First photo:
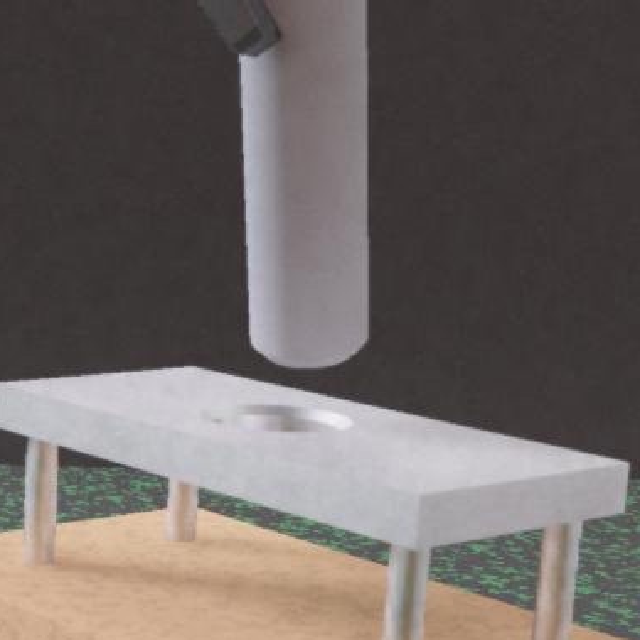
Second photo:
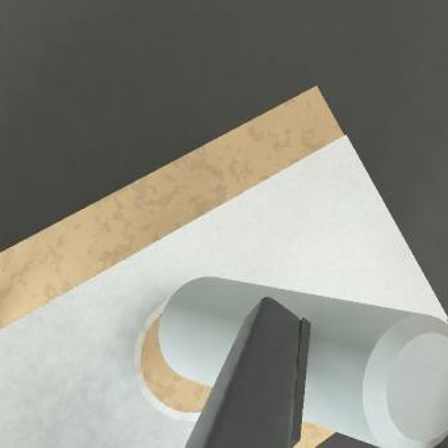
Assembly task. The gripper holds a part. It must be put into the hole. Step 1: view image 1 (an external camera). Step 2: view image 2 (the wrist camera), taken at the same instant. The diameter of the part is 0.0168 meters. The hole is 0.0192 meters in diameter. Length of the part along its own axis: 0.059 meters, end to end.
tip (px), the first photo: (309, 350)
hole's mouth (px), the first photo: (276, 417)
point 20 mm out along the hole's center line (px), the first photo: (285, 279)
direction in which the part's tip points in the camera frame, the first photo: [0.09, 0.88, 0.47]
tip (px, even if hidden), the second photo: (199, 326)
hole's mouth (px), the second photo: (197, 355)
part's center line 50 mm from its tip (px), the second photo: (383, 375)
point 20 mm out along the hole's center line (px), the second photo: (228, 355)
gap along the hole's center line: 10 mm
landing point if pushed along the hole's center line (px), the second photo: (186, 328)
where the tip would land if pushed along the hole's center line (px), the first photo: (304, 415)

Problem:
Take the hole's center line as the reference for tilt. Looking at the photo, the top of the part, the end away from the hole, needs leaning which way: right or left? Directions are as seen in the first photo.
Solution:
right

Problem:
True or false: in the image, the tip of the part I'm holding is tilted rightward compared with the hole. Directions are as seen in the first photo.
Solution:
True

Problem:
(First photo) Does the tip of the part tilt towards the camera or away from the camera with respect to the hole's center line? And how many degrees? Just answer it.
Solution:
away, 16 degrees

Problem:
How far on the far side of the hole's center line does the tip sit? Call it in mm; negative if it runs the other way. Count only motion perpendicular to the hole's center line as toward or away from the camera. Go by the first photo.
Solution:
3

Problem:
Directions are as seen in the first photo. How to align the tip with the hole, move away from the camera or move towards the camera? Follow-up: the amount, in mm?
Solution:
towards, 3 mm

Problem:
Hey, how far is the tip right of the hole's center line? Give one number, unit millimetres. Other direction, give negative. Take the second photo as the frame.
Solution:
-2
